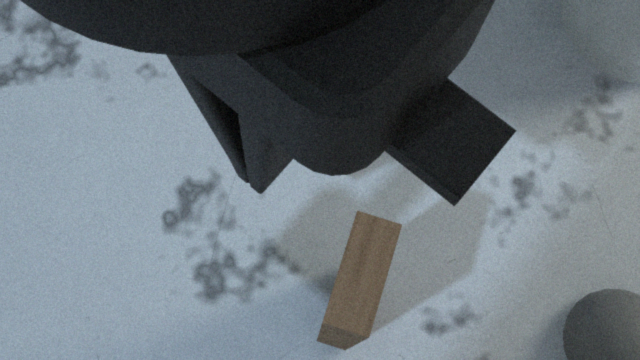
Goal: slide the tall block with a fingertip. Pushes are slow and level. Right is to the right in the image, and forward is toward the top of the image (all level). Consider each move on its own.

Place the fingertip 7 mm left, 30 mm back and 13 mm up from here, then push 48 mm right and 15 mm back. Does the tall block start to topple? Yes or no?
Yes

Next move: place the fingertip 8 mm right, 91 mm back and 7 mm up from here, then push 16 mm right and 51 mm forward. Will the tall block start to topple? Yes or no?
Yes
